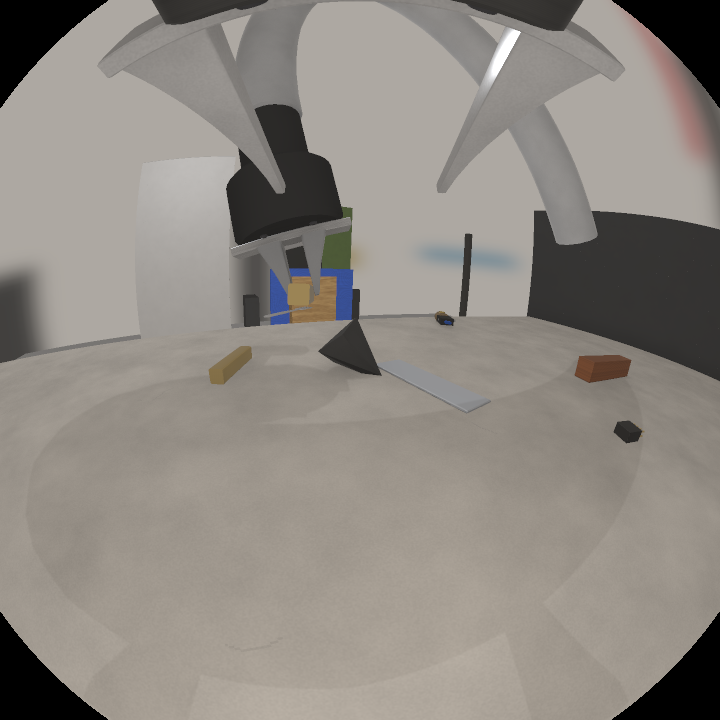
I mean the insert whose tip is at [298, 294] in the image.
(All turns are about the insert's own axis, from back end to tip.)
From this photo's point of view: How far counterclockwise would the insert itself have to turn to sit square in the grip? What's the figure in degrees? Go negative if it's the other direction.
16
